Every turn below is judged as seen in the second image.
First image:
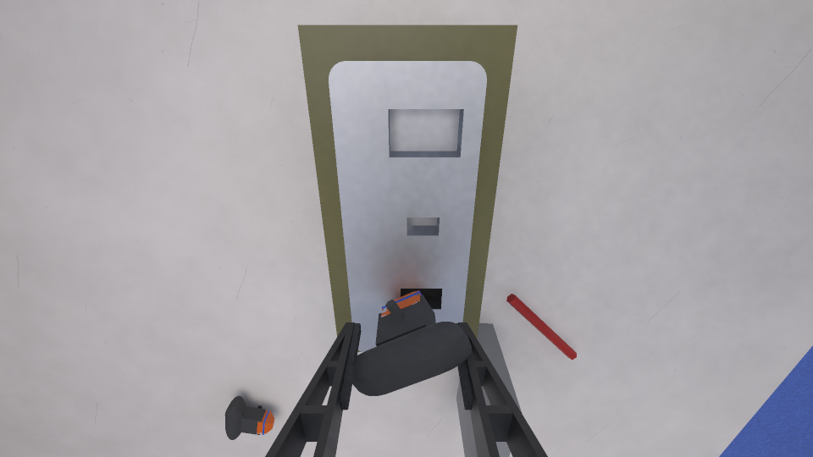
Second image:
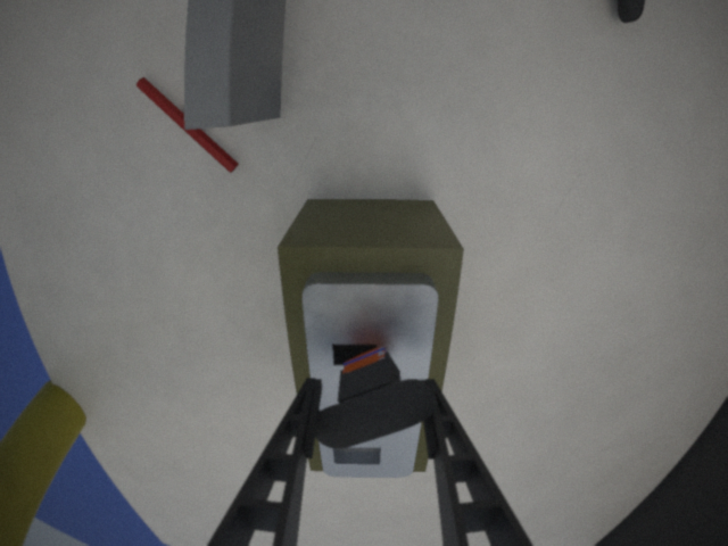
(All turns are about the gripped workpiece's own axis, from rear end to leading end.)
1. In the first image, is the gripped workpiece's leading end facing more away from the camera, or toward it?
away

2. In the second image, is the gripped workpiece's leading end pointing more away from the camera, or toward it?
away

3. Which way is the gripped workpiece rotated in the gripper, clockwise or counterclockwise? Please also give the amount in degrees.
28.2° counterclockwise
